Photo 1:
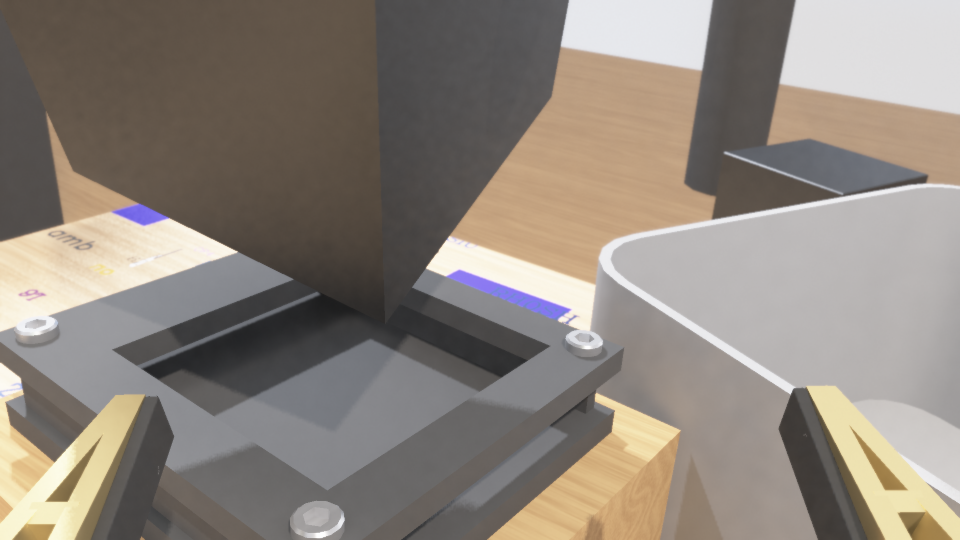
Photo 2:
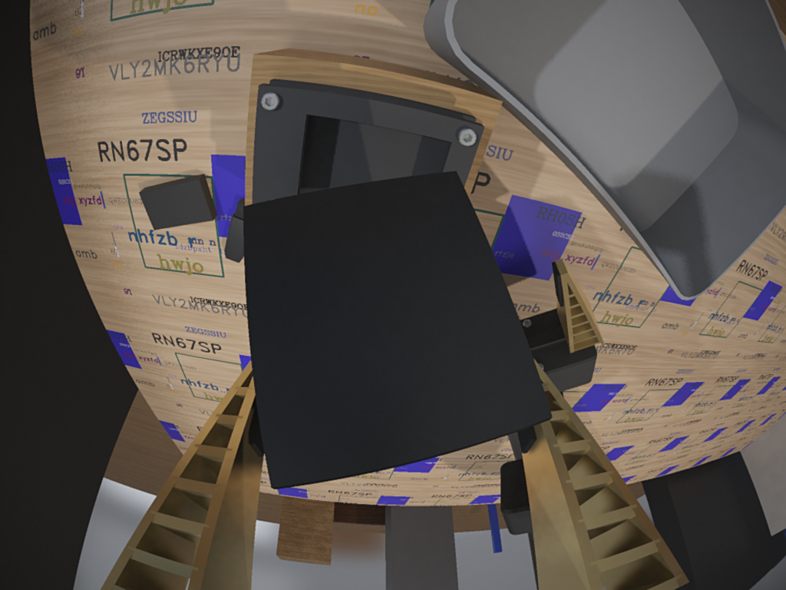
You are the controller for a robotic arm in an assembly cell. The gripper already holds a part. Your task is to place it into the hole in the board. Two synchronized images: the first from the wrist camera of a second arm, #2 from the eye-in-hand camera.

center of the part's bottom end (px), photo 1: (329, 133)
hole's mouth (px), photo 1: (338, 347)
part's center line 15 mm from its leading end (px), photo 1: (321, 56)
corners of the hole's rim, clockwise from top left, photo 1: (111, 349), (345, 259), (550, 345), (327, 490)
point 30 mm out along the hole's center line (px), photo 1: (335, 187)
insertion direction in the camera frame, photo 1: [-0.06, 0.91, 0.42]
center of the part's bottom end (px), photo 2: (355, 244)
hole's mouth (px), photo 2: (366, 191)
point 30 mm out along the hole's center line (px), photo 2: (361, 229)
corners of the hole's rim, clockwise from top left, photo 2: (306, 114), (452, 142), (415, 258), (294, 237)
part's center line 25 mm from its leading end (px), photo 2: (373, 319)
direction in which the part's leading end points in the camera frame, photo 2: [-0.23, -0.88, 0.40]
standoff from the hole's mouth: 39 mm
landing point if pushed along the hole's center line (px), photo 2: (363, 191)
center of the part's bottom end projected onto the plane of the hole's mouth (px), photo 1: (333, 345)
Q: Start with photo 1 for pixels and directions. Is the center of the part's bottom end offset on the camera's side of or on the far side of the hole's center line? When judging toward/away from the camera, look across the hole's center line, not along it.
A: far side
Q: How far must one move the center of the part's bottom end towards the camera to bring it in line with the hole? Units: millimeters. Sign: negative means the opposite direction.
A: +1
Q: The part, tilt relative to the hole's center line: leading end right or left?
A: right
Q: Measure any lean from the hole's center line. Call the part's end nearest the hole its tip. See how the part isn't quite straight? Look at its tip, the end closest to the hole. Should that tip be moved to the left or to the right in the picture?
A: Left
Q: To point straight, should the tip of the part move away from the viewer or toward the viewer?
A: toward
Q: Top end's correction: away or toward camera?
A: away
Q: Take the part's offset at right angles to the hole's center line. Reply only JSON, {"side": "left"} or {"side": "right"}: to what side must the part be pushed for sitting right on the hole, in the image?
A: {"side": "right"}
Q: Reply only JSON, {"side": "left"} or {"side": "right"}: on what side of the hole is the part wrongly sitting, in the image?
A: {"side": "left"}
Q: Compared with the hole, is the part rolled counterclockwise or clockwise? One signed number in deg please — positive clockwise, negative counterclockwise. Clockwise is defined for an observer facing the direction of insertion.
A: -13
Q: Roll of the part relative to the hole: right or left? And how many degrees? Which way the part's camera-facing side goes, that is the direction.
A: 13° right
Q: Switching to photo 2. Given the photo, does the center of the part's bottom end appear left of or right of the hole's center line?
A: left
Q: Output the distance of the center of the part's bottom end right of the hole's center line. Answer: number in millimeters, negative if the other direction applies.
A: -1
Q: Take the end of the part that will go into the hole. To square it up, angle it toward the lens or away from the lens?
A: Away from the lens
